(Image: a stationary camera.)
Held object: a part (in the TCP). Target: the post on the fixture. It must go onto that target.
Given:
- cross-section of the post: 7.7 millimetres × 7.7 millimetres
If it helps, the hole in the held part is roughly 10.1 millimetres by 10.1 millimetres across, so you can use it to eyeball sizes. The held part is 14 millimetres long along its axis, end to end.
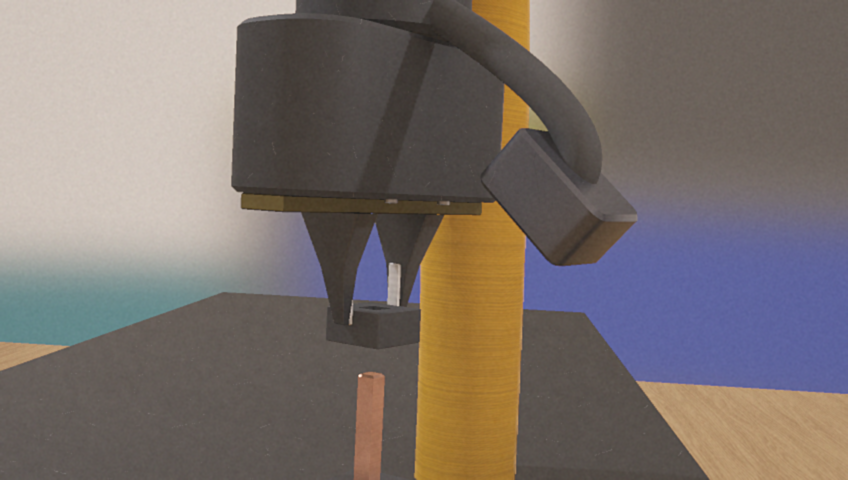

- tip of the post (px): (371, 373)
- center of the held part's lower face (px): (373, 341)
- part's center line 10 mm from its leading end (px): (374, 316)
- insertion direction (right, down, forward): [-0.05, 1.00, 0.05]
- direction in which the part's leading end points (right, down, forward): [-0.05, 1.00, 0.05]
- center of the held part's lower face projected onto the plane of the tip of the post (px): (371, 372)
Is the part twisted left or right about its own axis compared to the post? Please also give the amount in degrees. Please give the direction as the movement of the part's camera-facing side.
4° left
